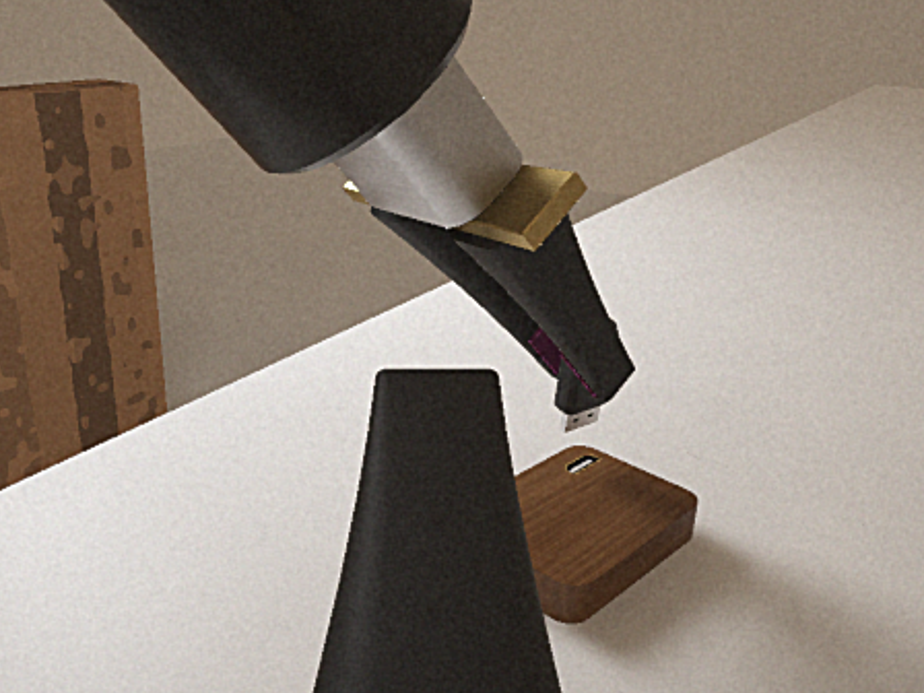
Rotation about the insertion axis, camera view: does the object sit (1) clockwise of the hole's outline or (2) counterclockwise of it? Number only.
1
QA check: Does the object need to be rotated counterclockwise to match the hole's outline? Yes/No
Yes
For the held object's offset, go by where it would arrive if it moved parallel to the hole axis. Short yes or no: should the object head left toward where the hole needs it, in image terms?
No
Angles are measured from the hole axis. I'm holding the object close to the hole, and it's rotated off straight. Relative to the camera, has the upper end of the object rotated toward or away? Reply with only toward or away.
toward
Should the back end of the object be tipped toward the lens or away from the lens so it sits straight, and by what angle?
Away from the lens, 10°
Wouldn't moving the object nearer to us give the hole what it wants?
Yes
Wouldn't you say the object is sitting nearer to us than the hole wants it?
No
